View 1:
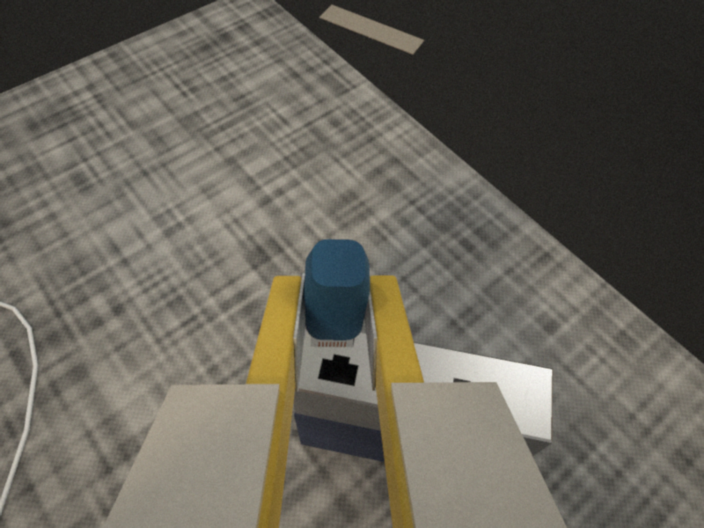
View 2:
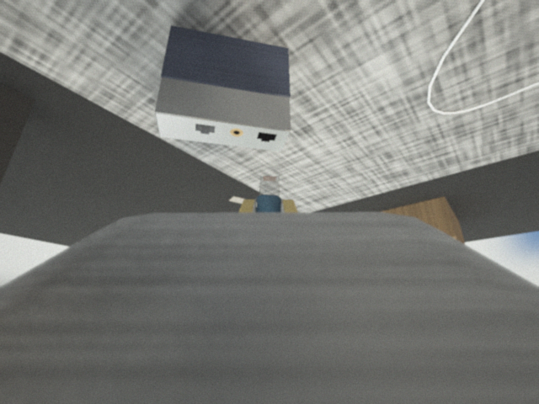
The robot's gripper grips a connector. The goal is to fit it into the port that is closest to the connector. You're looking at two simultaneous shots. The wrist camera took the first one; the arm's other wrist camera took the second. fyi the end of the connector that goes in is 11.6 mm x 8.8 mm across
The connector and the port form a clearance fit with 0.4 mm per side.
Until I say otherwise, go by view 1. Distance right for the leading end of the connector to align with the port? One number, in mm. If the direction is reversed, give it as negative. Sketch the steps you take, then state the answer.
Tip at x=331, y=336, port at x=338, y=372
Gap along the axis ≈ 32.2 mm
Pushed straight in, it lands at x=332, y=375
Its miss has a component of 5.8 px left
Scale that way ≈ 3.05 px/mm
Offset = 5.8 / 3.05 = 1.9 mm
Final answer: 1.9
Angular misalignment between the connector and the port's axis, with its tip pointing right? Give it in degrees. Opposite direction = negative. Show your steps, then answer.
Tip at x=331, y=336
30 mm back along its center line: x=336, y=287
If it were straight, that would be at x=331, y=283
The difference has a component of 5.3 px right
At about 4.36 px/mm, that's 5.3 / 4.36 = 1.2 mm
Its back end leans asin(1.2 / 30) = 2° that way, so its tip points left
Final answer: -2
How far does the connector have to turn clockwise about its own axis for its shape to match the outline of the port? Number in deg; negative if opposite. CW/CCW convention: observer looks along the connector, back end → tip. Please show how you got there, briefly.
Across its tip, its midline runs from x=310, y=335 to x=352, y=336
Matched to the port, that would run from x=311, y=331 to x=352, y=340
So it's rolled about 12° counterclockwise
Final answer: 12
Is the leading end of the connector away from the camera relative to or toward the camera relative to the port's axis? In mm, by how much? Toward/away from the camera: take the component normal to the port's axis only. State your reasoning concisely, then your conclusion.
View 1: tip at x=331, y=336, port at x=338, y=372
View 2: tip at x=269, y=178, port at x=266, y=136
Let g be the gap along the axis, d the offset away from view 1's camera, and s the offset to the right in view 1
s ≈ -1.9 mm
In view 1 it looks 9.8 mm out along the axis: 0.34 g + 0.94 d + 0.01 s = 9.8
In view 2 it looks 25.1 mm out along the axis: 0.8 g + 0.6 d = 25.1
Solving: g = 32.3 mm, d = -1.2 mm
Final answer: toward, 1.2 mm
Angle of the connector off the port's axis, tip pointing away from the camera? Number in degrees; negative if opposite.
2
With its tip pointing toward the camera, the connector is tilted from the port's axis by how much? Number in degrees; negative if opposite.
-2
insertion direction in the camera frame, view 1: [-0.02, 0.51, 0.86]
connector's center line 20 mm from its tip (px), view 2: x=268, y=207
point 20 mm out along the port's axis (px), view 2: x=266, y=162
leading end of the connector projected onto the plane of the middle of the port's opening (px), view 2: x=269, y=135
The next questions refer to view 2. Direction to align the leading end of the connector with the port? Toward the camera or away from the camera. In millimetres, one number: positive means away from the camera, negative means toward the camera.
1.1
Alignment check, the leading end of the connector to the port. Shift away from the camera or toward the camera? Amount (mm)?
away, 1.1 mm
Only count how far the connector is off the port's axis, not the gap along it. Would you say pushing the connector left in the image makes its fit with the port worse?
No
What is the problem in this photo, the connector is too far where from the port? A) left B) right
B
